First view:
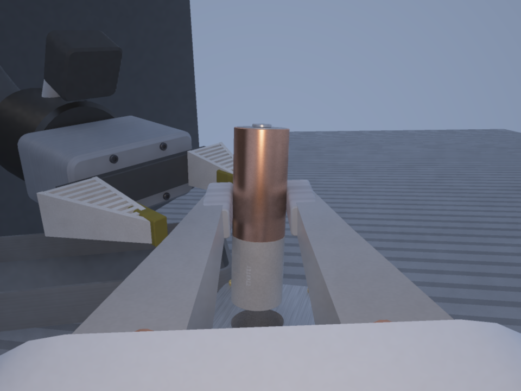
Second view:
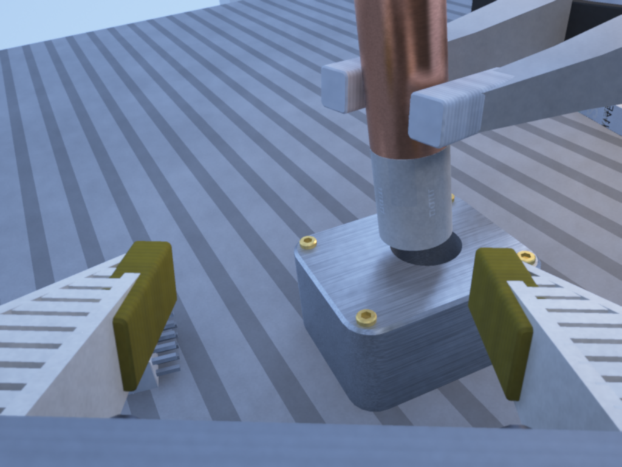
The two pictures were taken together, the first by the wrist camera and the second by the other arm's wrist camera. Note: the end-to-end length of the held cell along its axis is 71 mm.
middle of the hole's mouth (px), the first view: (257,321)
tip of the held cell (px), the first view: (256,299)
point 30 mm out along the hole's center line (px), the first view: (254,251)
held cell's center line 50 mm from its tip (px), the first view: (260,179)
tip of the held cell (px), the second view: (415,230)
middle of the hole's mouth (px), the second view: (425,244)
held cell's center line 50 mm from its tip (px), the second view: (403,59)
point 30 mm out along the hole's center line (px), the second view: (427,154)
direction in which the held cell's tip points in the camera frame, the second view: [0.15, 0.83, 0.53]
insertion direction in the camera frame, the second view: [0.09, 0.82, 0.56]
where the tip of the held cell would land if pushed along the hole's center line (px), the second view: (415,250)
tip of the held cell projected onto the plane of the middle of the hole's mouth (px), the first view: (257,315)
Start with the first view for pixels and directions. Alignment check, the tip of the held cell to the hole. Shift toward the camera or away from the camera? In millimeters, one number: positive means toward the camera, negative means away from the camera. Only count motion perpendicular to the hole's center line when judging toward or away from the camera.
5
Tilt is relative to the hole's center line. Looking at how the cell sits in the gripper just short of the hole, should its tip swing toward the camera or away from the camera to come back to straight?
Its tip should swing 1.5° away from the camera.
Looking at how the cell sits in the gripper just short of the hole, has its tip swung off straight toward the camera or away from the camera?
Its tip has swung 1.5° toward the camera.
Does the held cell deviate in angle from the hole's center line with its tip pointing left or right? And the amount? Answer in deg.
left, 3.6°
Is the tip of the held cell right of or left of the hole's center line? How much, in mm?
0 mm
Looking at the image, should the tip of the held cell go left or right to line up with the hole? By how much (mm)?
0 mm
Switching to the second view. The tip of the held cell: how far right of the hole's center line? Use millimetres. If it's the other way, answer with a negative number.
-3
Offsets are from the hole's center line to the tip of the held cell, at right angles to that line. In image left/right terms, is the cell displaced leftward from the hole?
Yes
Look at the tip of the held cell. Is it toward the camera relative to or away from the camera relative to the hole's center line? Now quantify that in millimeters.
toward, 4 mm
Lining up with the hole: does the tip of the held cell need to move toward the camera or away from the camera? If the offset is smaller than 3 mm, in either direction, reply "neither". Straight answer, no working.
away
